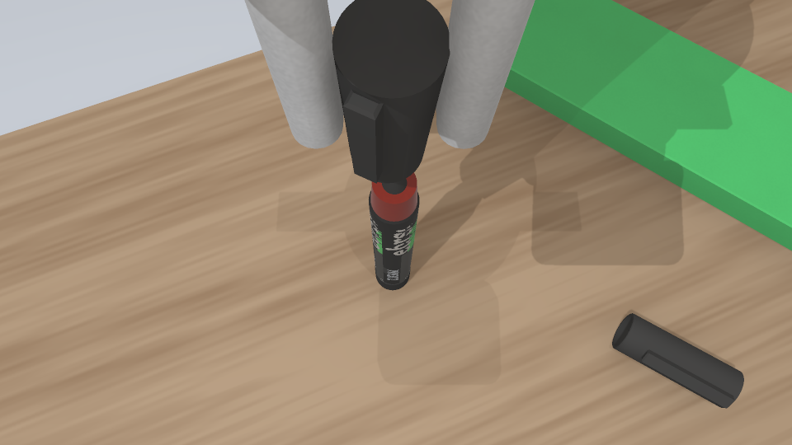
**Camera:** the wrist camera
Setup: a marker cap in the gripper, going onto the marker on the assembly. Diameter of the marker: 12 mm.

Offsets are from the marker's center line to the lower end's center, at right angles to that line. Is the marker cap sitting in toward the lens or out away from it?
in
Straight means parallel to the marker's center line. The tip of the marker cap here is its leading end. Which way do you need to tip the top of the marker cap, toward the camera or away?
away
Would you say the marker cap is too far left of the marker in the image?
Yes
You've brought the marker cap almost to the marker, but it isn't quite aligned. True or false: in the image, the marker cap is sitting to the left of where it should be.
True
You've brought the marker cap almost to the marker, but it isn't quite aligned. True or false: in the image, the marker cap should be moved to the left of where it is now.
False
